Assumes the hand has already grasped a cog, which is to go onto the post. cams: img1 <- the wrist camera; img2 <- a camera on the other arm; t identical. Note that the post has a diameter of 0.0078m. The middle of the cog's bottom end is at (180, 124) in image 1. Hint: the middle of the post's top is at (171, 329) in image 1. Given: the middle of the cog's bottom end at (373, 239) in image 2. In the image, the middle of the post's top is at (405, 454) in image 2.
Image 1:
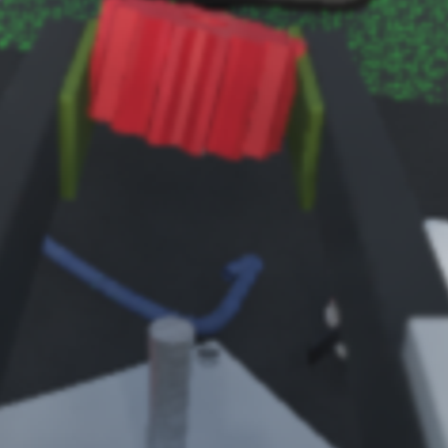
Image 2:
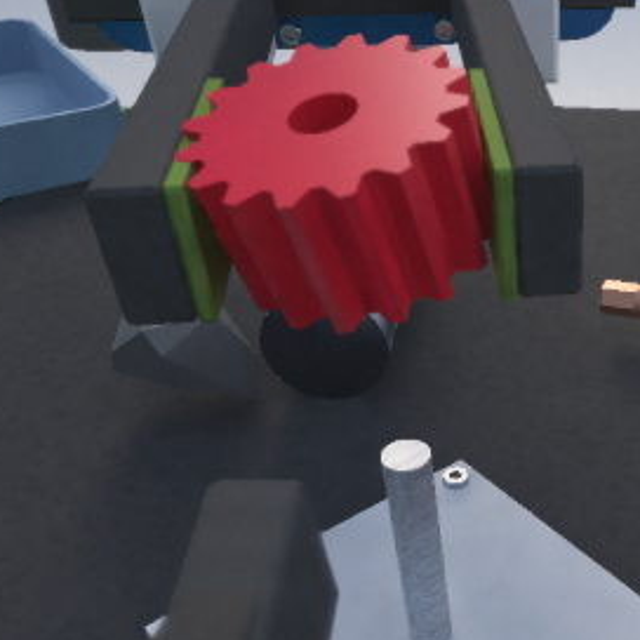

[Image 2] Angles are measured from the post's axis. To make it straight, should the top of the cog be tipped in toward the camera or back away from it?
It should be tipped 11 degrees back away from the camera.

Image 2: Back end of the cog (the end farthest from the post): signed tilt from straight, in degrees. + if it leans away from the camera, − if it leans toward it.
-11°
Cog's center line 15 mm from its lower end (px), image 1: (201, 38)
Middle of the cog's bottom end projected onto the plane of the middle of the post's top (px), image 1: (172, 315)
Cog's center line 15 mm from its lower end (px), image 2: (332, 137)
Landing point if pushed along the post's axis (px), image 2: (407, 472)
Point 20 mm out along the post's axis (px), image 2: (390, 347)

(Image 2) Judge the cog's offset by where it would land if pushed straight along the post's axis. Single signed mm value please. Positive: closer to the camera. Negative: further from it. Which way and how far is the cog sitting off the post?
4.6

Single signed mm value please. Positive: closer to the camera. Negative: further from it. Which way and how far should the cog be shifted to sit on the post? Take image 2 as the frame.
-4.6

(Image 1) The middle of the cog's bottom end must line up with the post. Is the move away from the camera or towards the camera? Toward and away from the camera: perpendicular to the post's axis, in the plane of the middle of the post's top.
Towards
